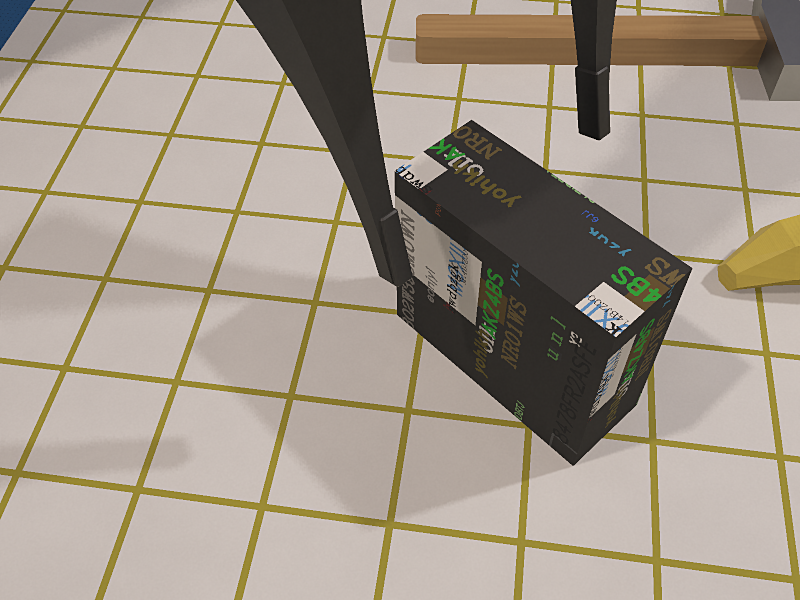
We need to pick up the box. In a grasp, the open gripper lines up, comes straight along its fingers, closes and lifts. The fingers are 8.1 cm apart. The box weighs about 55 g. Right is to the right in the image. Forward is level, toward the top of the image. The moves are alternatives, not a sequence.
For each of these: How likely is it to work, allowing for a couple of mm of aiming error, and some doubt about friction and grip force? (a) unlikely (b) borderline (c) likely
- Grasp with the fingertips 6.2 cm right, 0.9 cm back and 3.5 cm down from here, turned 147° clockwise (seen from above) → a
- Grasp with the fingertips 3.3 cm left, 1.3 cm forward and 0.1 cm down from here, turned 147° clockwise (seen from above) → a
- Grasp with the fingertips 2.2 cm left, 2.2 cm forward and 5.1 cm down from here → b
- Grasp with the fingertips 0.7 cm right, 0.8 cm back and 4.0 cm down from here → c
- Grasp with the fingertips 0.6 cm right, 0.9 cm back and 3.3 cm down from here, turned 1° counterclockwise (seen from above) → c
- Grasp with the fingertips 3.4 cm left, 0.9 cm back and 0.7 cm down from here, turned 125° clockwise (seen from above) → a
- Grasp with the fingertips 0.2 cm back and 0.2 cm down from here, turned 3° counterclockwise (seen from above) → c
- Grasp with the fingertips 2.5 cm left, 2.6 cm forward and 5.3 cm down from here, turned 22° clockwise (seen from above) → a
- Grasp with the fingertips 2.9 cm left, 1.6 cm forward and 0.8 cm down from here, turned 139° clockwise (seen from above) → a
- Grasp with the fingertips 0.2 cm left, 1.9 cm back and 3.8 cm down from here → c
